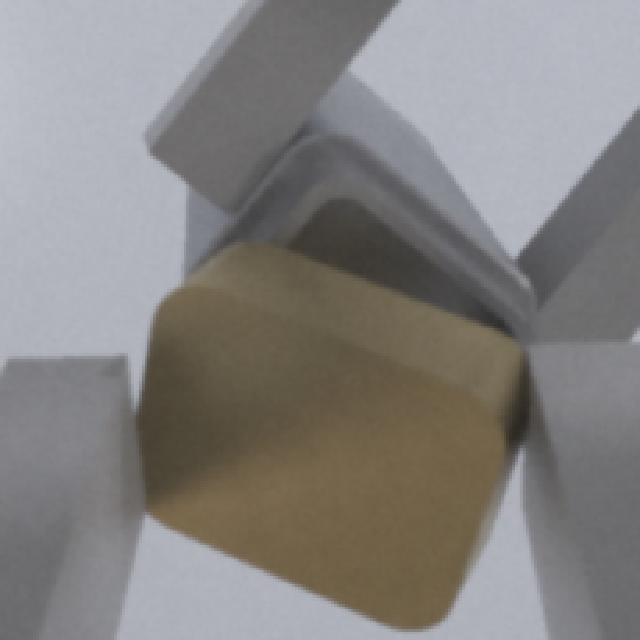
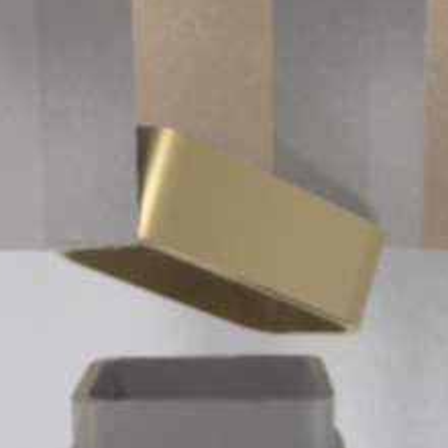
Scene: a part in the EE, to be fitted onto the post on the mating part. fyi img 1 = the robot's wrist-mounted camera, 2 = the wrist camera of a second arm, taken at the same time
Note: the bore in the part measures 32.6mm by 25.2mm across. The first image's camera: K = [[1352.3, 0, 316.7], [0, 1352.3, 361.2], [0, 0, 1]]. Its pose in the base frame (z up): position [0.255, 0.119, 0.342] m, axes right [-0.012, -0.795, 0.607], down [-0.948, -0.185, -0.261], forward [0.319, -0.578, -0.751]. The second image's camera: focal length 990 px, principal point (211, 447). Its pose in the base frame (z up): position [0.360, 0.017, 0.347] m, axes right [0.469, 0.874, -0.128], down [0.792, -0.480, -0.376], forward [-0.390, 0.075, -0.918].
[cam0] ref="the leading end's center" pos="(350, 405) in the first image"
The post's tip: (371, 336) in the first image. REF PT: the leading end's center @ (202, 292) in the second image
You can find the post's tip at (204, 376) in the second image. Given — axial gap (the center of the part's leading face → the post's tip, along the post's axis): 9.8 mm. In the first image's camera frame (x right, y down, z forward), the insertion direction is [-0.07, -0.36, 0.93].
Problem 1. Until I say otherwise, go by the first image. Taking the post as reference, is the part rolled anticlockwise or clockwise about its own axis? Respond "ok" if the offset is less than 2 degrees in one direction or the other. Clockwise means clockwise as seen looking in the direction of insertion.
anticlockwise

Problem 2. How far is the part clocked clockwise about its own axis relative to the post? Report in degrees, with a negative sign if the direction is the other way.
-26

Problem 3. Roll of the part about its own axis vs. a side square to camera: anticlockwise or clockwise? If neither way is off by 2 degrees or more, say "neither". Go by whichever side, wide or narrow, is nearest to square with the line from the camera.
anticlockwise

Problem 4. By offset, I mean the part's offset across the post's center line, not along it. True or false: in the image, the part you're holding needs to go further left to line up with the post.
False

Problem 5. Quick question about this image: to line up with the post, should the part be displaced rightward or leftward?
It should be displaced rightward.

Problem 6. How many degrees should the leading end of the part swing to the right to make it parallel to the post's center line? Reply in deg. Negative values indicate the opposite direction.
-27

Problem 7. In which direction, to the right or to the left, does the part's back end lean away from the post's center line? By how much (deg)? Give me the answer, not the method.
left, 27 degrees

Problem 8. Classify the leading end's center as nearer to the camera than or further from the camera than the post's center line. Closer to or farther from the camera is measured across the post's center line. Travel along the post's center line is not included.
further

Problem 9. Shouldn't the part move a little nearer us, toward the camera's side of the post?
Yes

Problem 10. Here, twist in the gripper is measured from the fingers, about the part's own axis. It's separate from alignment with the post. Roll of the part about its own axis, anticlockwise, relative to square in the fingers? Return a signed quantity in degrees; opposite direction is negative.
-15
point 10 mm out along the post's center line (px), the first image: (382, 370)
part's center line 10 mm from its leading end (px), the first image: (313, 450)
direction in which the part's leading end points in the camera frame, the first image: [0.38, -0.40, 0.83]
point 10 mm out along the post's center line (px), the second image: (202, 297)
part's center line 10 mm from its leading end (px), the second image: (224, 217)
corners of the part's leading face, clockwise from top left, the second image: (40, 251), (118, 229), (377, 336), (263, 337)
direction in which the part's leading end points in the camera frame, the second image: [-0.28, 0.96, -0.04]
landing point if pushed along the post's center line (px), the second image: (204, 367)
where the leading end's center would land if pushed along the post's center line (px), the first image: (342, 370)
